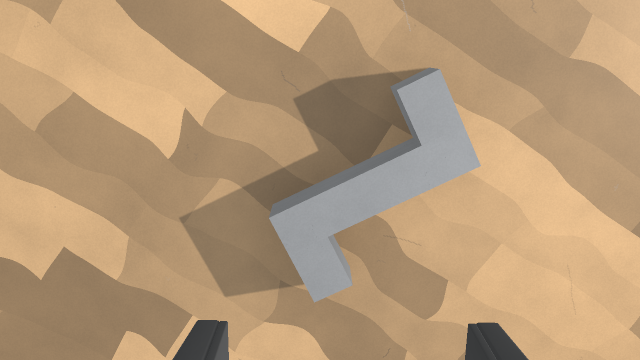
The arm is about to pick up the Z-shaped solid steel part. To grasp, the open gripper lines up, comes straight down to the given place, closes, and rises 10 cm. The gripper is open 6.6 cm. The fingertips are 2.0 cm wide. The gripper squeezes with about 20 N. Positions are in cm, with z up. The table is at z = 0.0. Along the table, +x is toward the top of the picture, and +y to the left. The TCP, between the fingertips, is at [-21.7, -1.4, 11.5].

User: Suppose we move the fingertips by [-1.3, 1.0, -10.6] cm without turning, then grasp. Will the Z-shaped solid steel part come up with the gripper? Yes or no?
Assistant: Yes
